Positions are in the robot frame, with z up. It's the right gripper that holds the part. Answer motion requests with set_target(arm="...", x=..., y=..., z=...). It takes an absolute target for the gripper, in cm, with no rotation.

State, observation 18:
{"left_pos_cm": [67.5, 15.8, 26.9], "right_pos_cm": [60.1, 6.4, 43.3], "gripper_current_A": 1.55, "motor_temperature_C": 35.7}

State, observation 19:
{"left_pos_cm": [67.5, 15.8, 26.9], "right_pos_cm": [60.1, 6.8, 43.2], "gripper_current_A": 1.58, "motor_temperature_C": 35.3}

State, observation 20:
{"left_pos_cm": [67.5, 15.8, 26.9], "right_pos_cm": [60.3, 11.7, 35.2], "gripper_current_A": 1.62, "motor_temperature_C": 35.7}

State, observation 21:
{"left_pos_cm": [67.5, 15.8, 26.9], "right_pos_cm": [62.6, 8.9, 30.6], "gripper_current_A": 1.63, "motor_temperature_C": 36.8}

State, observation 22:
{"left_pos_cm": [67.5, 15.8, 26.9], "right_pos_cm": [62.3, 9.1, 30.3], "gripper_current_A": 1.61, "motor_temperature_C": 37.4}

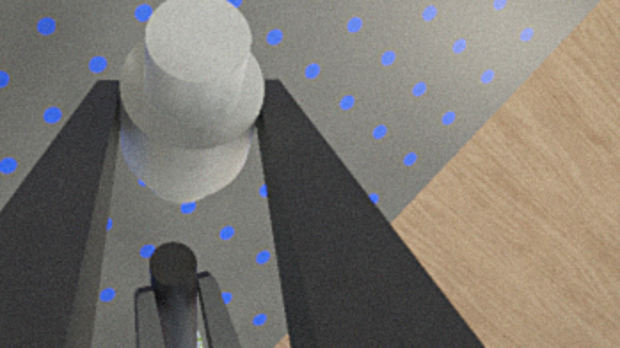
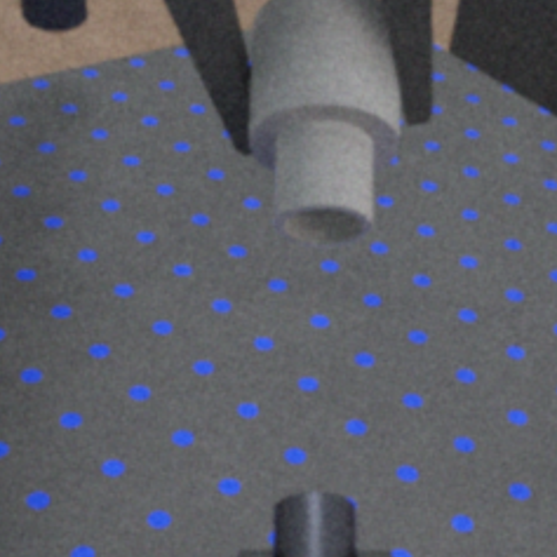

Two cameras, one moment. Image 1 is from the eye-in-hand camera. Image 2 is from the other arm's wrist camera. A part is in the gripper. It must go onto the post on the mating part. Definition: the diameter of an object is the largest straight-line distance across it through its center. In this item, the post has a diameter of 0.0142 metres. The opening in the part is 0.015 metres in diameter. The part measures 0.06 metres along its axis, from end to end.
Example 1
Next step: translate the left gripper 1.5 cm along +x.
set_target(arm="left", x=69.0, y=15.8, z=26.9)
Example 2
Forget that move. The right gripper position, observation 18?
[60.1, 6.4, 43.3]
